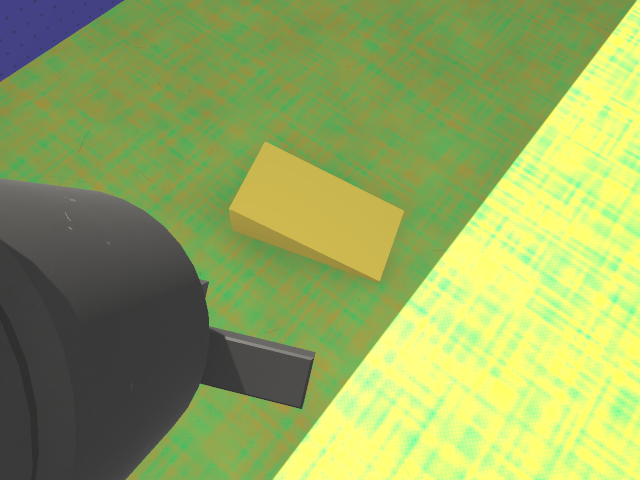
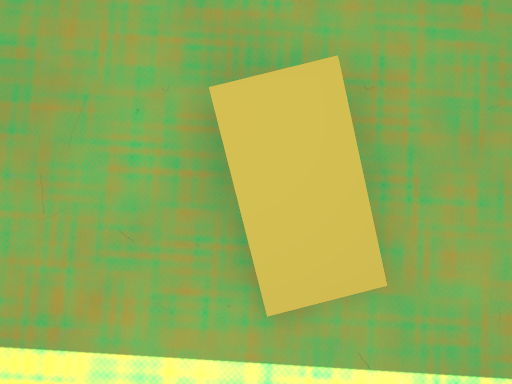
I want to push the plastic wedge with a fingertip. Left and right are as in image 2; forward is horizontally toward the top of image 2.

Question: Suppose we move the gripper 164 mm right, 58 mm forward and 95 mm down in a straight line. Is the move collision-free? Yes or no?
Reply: Yes
